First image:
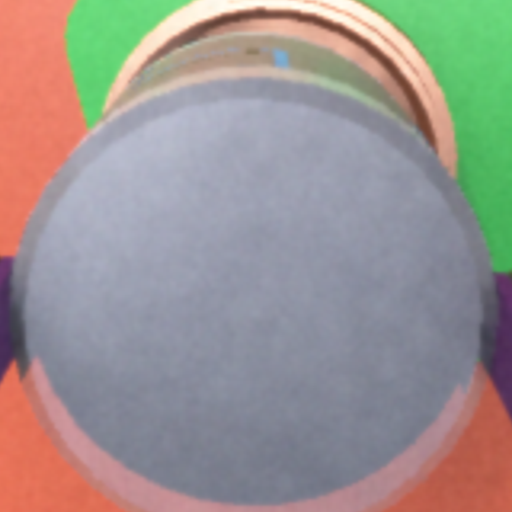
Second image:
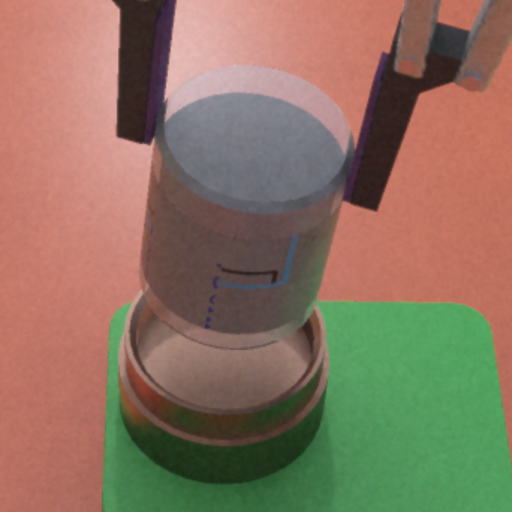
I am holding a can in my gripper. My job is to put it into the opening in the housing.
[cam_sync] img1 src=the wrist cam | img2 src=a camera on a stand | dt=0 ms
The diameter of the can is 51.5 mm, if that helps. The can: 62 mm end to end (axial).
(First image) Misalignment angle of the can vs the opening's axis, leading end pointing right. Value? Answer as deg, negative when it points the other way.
-5
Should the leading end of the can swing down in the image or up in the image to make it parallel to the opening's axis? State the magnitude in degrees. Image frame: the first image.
down, 1°
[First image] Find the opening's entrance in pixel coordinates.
(268, 178)
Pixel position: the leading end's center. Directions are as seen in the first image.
(255, 203)
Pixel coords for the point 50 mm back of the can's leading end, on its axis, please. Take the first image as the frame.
(252, 295)
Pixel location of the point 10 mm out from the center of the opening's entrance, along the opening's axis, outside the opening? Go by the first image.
(262, 189)
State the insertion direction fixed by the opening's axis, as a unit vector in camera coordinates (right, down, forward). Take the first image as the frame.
[0.11, -0.20, 0.97]
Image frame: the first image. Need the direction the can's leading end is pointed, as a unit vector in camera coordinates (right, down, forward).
[0.03, -0.22, 0.98]
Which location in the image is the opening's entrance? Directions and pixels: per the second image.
(225, 332)
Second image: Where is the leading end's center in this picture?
(228, 279)
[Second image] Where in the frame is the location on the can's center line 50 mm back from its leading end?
(251, 162)
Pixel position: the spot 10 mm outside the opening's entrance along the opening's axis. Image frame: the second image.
(226, 310)
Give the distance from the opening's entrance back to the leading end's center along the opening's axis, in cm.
2.33 cm
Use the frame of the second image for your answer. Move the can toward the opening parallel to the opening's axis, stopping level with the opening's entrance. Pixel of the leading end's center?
(225, 331)
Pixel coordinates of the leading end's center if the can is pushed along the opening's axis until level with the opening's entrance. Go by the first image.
(268, 176)
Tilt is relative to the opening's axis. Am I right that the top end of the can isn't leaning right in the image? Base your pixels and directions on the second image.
No
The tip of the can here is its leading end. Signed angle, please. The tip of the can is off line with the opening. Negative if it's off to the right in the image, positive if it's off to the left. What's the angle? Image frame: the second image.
5°
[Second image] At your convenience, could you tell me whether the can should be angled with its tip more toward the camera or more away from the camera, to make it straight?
Toward
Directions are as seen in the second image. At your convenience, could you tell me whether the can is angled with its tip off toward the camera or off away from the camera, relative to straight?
Away
